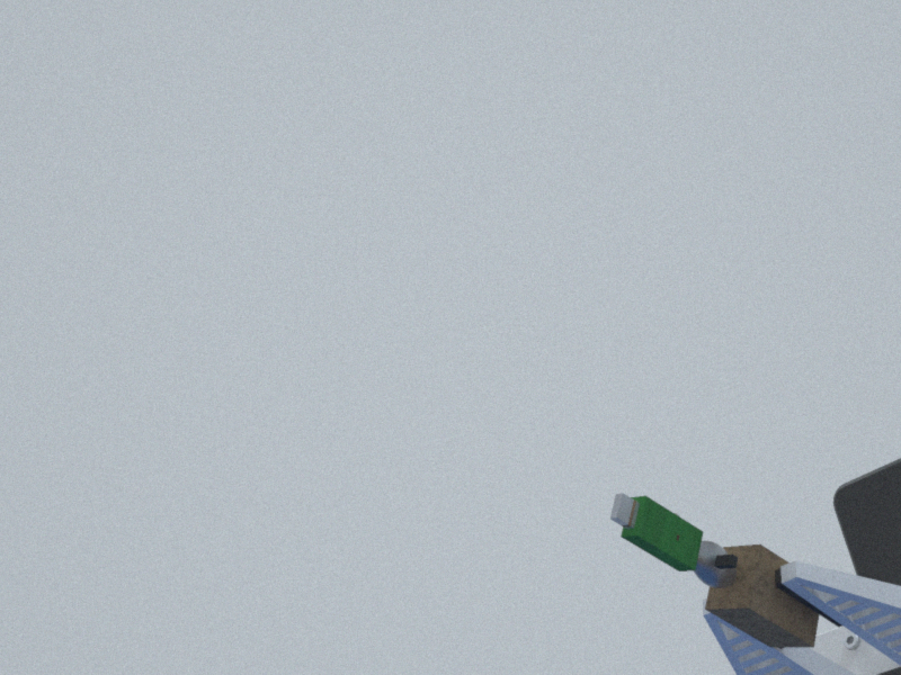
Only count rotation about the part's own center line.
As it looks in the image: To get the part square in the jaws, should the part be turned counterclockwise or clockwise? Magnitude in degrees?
17° counterclockwise

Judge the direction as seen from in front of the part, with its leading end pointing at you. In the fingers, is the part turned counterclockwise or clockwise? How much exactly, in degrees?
17° clockwise

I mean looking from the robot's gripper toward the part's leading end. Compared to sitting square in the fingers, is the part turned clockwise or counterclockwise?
Counterclockwise
